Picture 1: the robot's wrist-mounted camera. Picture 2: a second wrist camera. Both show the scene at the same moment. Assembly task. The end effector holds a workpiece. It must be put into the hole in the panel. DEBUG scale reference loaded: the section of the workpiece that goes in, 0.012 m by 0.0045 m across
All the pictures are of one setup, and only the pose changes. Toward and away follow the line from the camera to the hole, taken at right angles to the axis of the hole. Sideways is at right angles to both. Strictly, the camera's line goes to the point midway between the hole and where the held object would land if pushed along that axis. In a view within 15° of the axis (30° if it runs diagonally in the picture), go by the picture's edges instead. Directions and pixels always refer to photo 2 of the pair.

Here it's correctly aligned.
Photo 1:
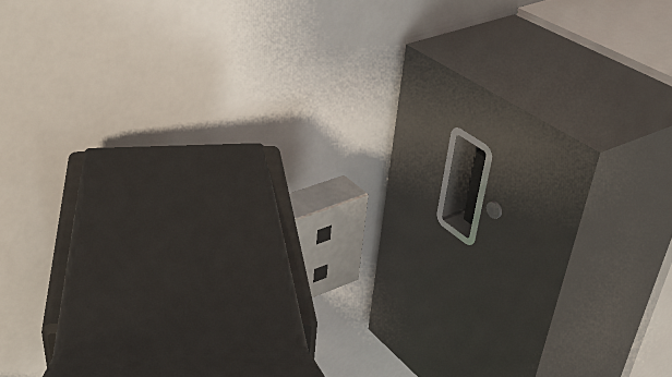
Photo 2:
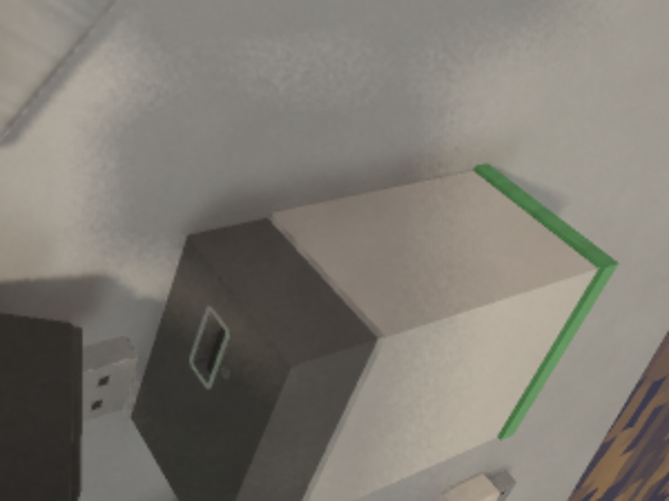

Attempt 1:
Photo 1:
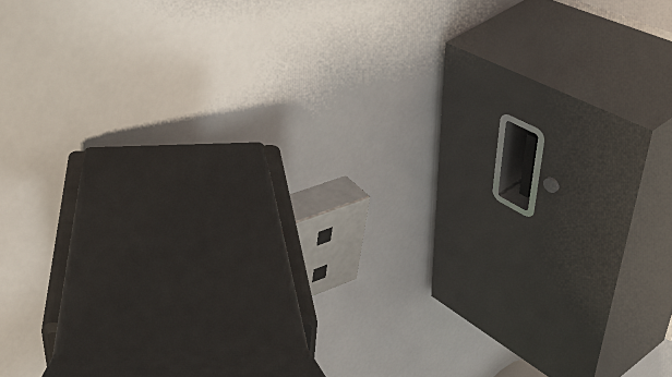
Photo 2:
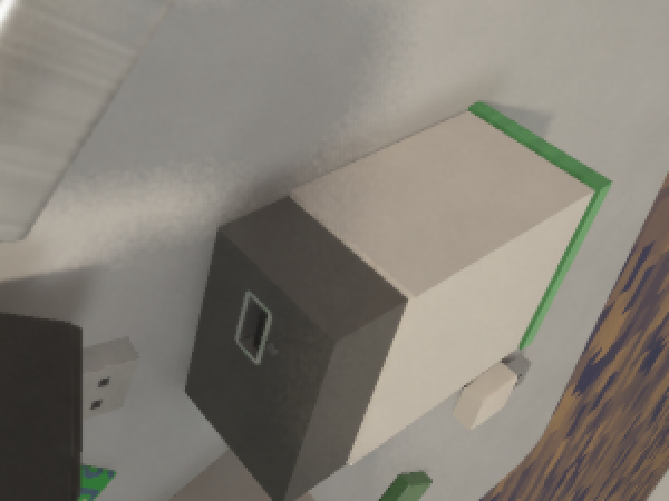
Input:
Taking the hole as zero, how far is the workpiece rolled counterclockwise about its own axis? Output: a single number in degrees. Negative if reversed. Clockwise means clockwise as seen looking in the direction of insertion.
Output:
-3
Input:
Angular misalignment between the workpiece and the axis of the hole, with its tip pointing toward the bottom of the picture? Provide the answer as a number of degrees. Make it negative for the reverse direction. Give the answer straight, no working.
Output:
9
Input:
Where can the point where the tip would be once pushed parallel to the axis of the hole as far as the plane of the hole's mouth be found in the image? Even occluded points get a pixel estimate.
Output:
[260, 301]
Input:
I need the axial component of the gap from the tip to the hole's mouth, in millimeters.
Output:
28.8

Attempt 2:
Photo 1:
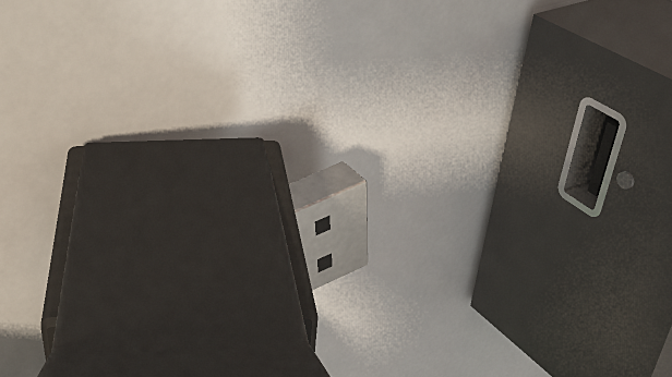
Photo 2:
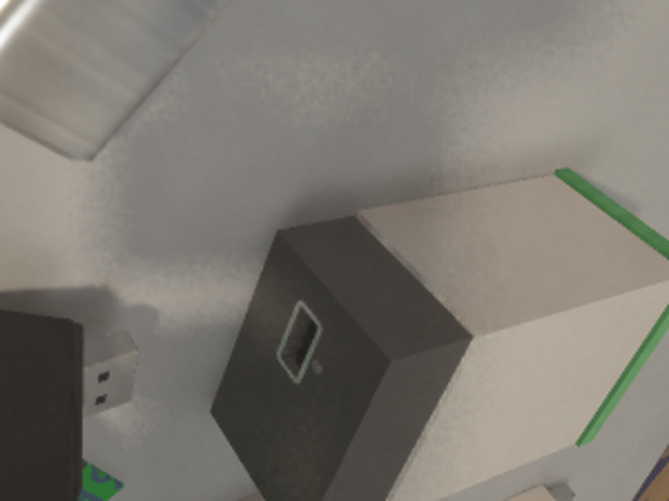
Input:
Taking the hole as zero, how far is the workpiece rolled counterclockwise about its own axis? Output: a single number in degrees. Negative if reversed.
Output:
0
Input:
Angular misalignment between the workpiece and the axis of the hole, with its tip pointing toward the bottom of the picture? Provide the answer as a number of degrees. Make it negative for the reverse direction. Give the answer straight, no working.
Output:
-4
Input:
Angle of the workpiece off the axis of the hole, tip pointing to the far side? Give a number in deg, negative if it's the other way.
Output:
-6
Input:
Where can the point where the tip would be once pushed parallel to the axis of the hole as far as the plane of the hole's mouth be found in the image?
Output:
[285, 326]
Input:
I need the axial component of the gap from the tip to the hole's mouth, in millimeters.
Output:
30.7

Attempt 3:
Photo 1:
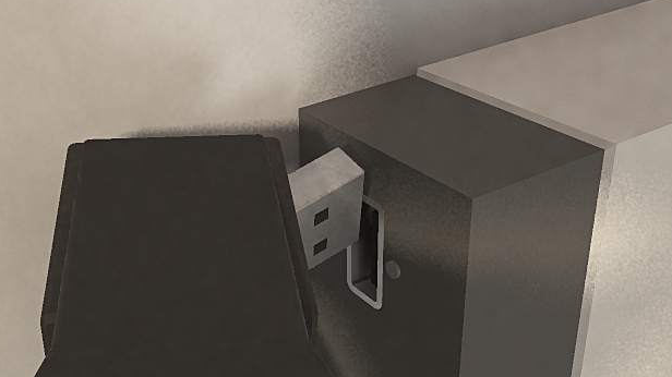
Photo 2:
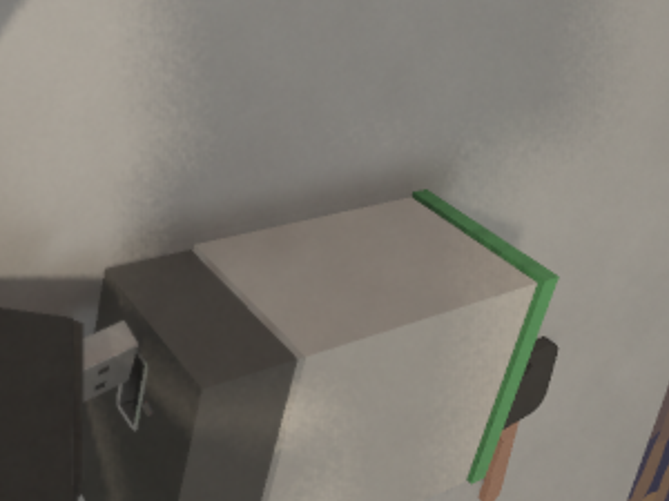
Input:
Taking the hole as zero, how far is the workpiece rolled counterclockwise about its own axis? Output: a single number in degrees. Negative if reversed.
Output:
-19
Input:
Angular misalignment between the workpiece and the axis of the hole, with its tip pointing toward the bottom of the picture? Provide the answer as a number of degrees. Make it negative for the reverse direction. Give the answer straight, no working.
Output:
-8
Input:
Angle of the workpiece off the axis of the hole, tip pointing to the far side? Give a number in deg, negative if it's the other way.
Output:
-9
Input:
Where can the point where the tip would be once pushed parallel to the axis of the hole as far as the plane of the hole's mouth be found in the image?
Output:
[140, 346]
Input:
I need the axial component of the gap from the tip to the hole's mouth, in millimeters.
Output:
2.5

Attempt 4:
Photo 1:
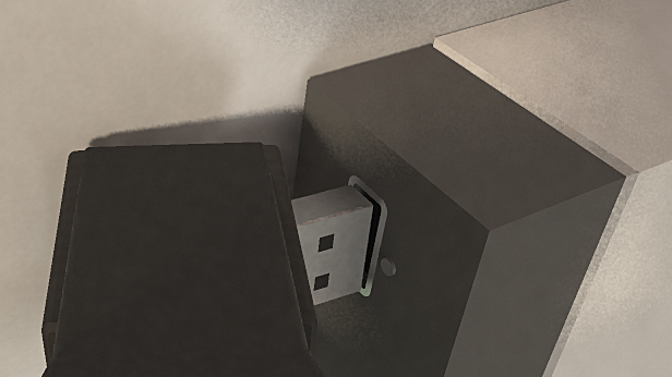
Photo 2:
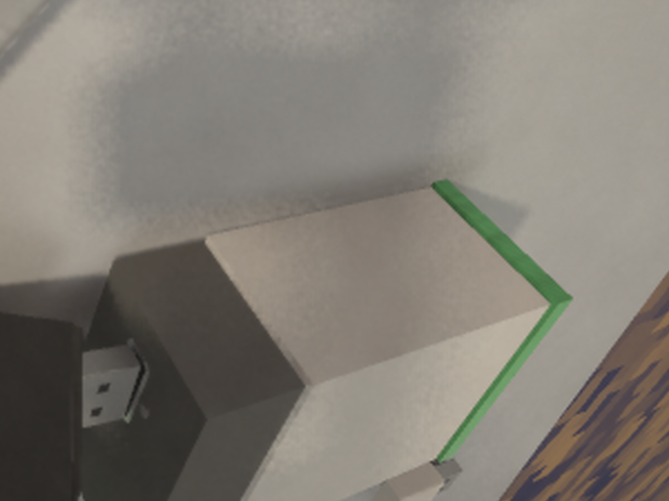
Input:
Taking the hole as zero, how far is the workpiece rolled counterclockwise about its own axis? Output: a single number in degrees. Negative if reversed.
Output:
5
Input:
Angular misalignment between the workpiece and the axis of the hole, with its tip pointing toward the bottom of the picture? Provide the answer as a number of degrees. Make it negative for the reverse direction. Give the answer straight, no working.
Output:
4
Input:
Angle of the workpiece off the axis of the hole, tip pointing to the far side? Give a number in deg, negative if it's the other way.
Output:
-1
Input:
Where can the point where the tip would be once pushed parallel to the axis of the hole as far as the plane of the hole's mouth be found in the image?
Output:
[129, 380]
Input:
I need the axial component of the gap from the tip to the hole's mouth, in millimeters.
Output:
0.4
